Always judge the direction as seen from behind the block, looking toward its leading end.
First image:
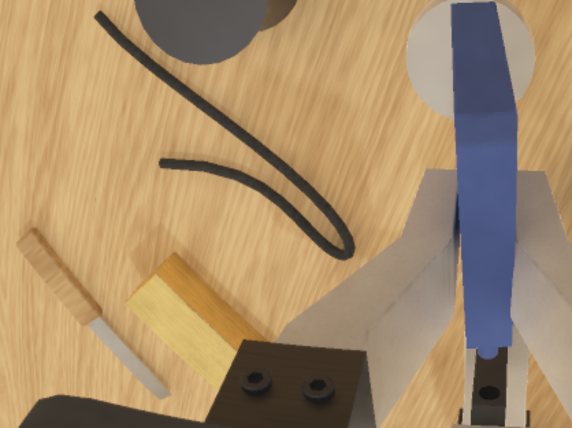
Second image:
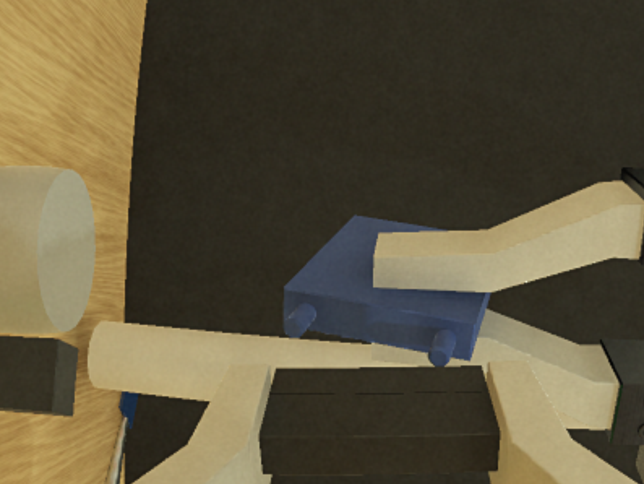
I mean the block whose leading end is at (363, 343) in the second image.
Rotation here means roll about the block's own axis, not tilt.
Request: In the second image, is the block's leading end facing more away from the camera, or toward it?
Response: Toward
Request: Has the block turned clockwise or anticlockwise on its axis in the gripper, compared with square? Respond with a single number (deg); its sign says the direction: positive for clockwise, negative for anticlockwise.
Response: -4
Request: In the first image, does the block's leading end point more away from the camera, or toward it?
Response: Away
